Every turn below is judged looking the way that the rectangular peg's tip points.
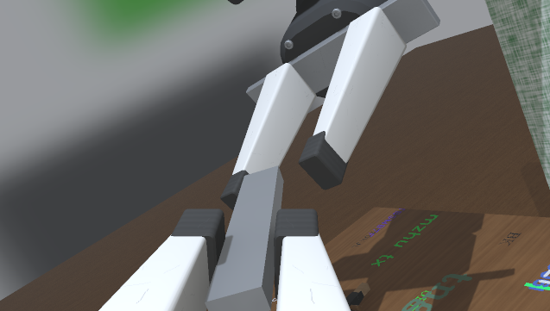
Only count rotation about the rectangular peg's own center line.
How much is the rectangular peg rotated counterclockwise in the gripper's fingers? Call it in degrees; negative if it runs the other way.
18
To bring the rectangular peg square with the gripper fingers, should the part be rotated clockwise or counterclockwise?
Clockwise
